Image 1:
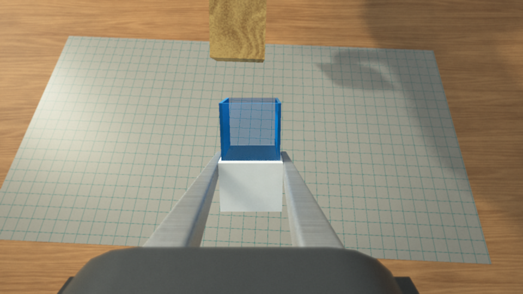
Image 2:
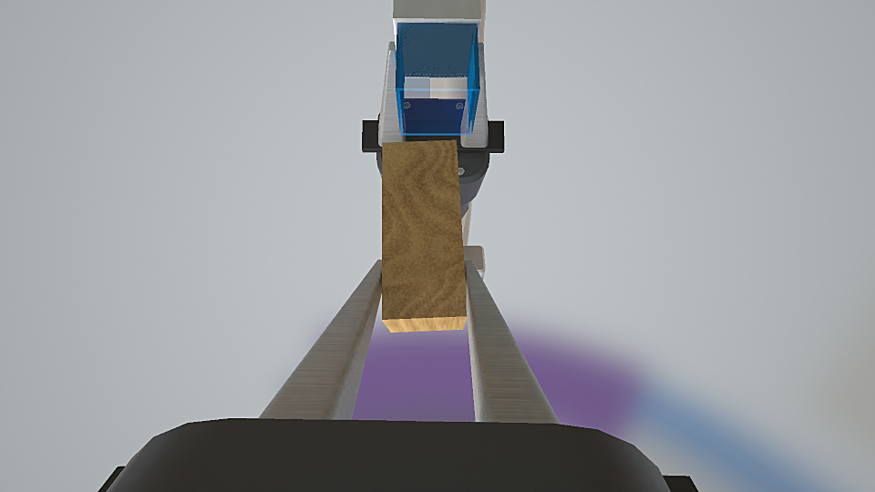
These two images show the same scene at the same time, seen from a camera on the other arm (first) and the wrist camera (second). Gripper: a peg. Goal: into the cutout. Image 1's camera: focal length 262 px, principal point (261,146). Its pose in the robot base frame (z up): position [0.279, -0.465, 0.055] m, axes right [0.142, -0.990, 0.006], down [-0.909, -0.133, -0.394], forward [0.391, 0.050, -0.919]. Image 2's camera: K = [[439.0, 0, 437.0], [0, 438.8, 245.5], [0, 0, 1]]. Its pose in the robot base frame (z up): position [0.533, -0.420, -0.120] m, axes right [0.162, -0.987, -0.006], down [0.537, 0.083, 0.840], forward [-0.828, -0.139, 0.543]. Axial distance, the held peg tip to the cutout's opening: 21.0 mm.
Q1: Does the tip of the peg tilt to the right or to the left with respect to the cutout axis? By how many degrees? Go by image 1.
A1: left, 2°
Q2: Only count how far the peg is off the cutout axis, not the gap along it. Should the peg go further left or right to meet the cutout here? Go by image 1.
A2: right
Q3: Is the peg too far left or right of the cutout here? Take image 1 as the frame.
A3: left
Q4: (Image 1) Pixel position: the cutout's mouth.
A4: (251,100)
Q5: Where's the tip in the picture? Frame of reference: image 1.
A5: (238,60)
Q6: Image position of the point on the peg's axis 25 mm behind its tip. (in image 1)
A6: (239,8)
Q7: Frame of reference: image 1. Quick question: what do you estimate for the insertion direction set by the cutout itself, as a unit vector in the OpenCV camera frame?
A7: [0.00, 0.96, 0.27]
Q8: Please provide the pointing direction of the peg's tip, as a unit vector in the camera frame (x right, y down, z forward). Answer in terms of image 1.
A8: [-0.03, 0.97, 0.25]
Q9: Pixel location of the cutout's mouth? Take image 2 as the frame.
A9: (436,113)
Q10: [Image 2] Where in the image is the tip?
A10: (420,160)
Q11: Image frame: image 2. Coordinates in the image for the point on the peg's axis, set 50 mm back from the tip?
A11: (424,286)
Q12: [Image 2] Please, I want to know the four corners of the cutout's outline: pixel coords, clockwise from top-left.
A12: (399,90), (475,91), (468,133), (403,133)
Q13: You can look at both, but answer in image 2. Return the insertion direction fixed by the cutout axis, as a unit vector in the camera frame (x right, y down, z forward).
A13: [-0.01, -0.95, 0.31]
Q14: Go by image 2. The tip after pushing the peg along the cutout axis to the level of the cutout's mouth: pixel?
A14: (421,113)
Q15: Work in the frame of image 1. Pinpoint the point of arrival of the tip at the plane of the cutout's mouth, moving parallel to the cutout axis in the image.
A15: (239,100)
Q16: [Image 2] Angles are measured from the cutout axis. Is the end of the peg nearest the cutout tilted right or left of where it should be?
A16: left
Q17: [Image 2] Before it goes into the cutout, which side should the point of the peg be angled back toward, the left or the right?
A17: It should be angled back toward the right.
